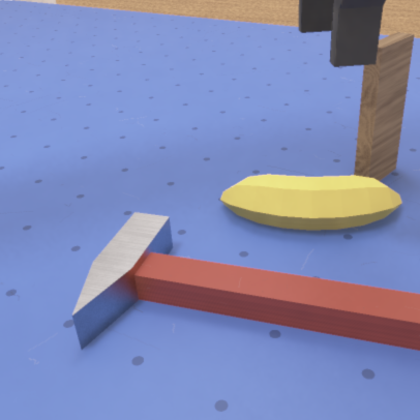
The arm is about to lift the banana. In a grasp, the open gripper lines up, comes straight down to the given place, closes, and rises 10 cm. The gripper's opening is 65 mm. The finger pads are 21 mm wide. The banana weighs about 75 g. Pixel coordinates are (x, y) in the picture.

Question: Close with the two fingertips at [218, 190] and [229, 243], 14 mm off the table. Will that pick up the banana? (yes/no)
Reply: no
